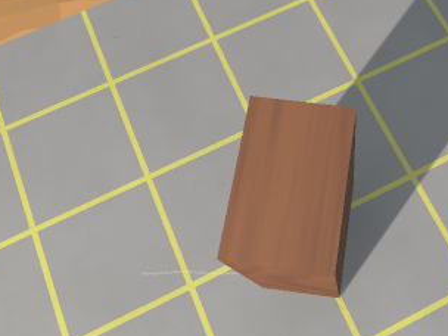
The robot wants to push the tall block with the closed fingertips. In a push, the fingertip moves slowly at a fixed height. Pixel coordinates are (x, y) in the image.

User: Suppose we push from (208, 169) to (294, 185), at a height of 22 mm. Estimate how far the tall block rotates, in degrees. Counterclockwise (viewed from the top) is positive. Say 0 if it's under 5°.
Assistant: -28
